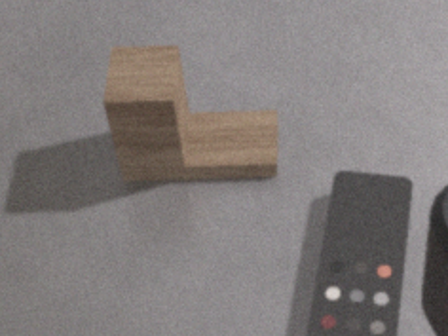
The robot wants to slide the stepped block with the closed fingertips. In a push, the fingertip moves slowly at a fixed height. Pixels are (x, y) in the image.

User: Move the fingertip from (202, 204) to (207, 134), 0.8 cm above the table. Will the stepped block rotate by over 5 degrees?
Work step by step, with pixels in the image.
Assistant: In the image, it goes mostly up.
The center of mass is at (166, 120). Projected to the push's height, it's at (171, 143).
The push's line passes right of the center of mass.
Pushing up, right of the center of mass, turns it counterclockwise.
Answer: Yes.
